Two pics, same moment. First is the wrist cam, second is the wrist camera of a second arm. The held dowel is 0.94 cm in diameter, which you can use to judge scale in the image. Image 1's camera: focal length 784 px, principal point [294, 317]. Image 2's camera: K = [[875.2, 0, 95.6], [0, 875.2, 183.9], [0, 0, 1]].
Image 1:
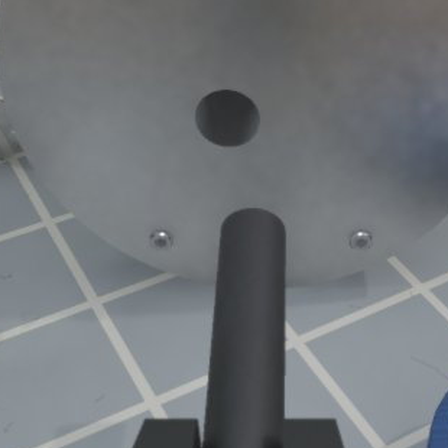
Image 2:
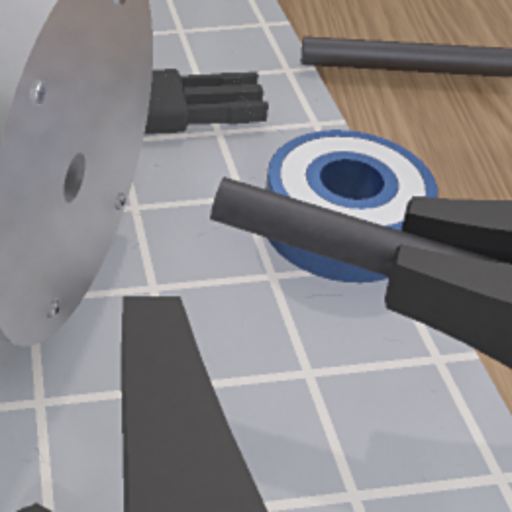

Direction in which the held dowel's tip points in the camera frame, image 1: [0.00, -0.76, 0.65]
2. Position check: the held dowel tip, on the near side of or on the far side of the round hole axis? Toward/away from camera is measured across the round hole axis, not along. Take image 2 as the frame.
Far side
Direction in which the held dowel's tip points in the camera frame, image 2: [-0.92, -0.29, 0.27]
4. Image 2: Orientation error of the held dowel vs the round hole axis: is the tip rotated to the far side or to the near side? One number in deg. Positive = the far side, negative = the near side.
-3
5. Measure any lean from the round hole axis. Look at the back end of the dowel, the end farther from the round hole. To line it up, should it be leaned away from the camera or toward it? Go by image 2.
Toward it
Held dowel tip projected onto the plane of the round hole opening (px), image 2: [85, 164]
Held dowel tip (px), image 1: [253, 232]
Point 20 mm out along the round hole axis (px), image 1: [219, 189]
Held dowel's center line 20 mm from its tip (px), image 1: [248, 340]
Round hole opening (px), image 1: [227, 119]
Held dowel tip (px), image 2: [217, 198]
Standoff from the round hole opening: 30 mm
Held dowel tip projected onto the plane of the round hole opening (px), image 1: [259, 120]
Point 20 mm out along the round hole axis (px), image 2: [163, 201]
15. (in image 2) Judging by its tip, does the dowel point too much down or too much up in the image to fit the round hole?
up
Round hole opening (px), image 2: [74, 177]
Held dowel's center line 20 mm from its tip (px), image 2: [312, 228]
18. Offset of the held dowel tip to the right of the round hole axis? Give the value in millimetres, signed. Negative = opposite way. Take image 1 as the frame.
+5
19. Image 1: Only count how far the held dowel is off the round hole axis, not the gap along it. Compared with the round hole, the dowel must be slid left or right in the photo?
Left
